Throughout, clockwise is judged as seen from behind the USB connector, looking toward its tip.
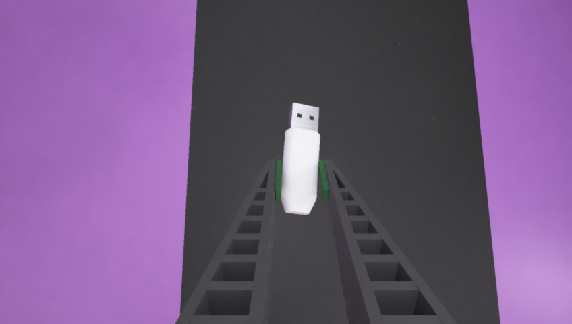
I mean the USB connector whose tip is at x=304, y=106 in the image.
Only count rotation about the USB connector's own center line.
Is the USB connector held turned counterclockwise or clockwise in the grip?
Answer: Clockwise
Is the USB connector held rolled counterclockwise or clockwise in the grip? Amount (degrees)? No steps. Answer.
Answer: 16 degrees clockwise
